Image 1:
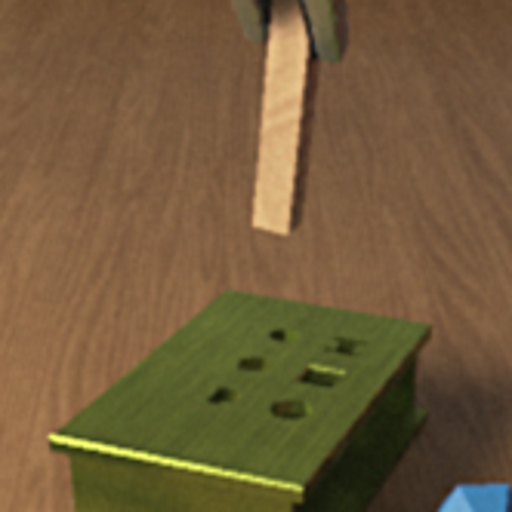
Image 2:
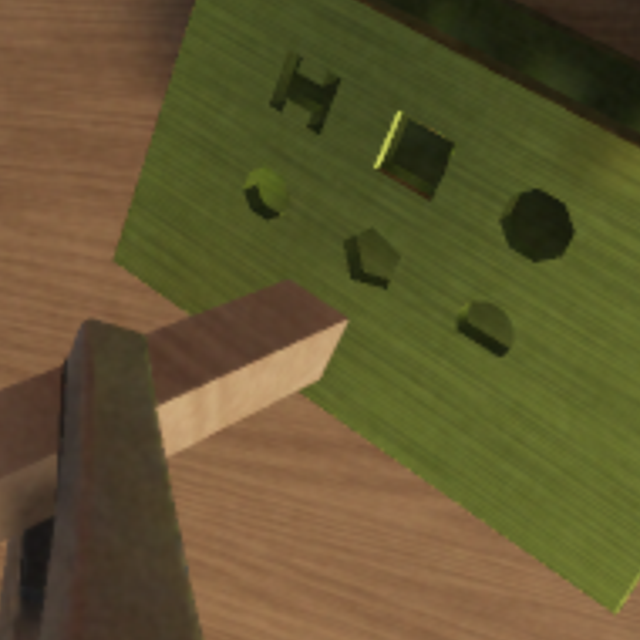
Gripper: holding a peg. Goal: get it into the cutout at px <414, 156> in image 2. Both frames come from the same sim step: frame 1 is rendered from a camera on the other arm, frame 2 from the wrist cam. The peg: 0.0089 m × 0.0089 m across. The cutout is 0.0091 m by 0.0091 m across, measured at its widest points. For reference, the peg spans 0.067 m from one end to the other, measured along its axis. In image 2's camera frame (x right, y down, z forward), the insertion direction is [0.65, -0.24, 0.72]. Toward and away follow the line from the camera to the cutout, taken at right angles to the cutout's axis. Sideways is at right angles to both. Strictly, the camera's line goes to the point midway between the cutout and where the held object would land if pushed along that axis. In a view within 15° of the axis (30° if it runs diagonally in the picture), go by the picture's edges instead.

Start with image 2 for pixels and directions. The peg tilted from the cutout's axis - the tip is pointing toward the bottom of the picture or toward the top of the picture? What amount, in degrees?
4° down
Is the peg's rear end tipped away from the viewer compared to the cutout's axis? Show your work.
If it were straight, the peg would be seen about 37° from end-on
It's seen about 32° from end-on
Its rear end leans 37 - 32 = 5° toward the viewer, so its tip points away from the viewer
=> No
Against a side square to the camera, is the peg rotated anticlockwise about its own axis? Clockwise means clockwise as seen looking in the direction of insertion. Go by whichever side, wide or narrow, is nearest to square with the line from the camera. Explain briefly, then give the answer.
Across its tip, its midline runs from [276, 308] to [334, 348]
Square to the camera, that would run from [289, 294] to [320, 362]
So it's rolled about 35° anticlockwise
=> Yes
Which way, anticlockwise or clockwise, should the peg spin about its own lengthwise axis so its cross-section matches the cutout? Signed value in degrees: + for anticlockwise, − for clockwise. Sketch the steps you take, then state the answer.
Across its tip, its midline runs from [276, 308] to [334, 348]
Matched to the cutout, that would run from [275, 308] to [335, 348]
So it's rolled about 0°
=> 0
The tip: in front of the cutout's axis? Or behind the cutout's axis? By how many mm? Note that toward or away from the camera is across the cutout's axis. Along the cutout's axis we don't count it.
1.2 mm in front
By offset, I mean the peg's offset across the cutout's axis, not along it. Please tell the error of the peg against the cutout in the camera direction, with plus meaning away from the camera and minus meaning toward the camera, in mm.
-1.2 mm
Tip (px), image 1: [277, 225]
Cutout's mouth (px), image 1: [320, 376]
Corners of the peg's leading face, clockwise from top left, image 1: [252, 226], [268, 214], [302, 224], [287, 235]
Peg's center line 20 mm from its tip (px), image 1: [285, 143]
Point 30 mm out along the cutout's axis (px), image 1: [320, 268]
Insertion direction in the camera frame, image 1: [-0.05, 0.85, 0.52]
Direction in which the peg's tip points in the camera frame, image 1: [-0.16, 0.83, 0.54]
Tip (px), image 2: [305, 328]
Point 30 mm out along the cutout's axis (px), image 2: [306, 207]
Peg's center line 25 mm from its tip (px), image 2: [191, 379]
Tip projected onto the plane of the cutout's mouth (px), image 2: [466, 233]
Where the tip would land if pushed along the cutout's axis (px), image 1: [279, 390]
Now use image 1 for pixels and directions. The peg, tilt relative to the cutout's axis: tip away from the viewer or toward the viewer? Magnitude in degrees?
2° away
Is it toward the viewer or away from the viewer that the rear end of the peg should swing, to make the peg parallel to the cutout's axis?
Away
